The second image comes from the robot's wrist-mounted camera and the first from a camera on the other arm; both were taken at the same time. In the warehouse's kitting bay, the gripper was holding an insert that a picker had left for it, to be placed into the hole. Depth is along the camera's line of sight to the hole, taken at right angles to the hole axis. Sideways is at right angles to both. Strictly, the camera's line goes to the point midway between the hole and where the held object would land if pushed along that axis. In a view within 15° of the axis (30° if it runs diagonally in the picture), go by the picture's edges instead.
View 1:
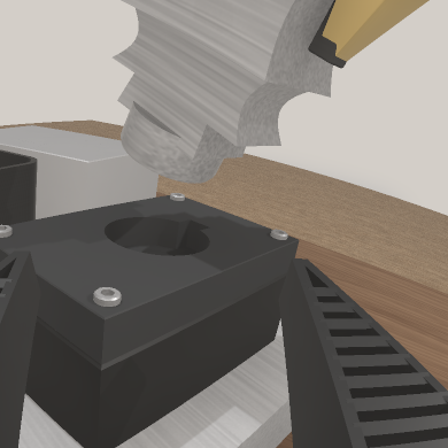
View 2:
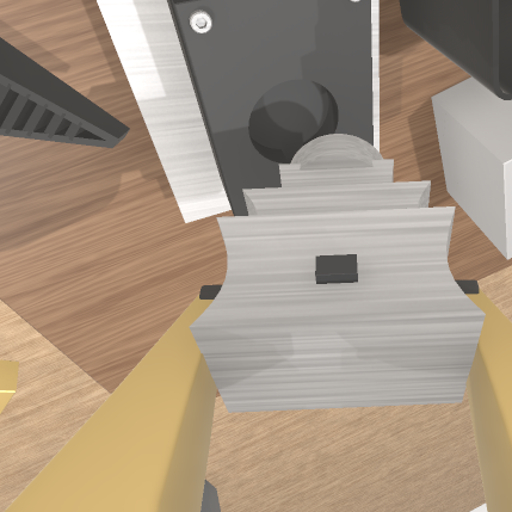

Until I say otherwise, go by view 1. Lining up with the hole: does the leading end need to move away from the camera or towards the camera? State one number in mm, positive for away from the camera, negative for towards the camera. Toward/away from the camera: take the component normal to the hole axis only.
-10.0
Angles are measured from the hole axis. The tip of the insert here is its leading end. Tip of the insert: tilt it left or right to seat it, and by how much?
Right by 15°
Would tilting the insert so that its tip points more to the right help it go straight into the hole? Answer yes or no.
yes
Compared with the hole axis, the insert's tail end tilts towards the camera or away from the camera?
towards
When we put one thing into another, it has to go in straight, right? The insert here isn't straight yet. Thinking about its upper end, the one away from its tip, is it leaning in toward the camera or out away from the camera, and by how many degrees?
In toward the camera, 14 degrees.
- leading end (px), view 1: [167, 155]
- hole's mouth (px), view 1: [157, 234]
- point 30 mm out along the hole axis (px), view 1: [170, 136]
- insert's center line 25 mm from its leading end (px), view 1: [200, 84]
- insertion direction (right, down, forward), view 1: [-0.13, 0.90, 0.43]
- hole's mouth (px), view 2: [294, 123]
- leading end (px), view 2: [338, 173]
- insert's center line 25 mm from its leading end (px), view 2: [338, 226]
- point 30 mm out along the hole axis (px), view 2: [325, 172]
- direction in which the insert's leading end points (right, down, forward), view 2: [-0.03, -0.69, 0.72]
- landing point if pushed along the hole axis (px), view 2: [314, 137]
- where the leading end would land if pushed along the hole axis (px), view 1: [158, 224]
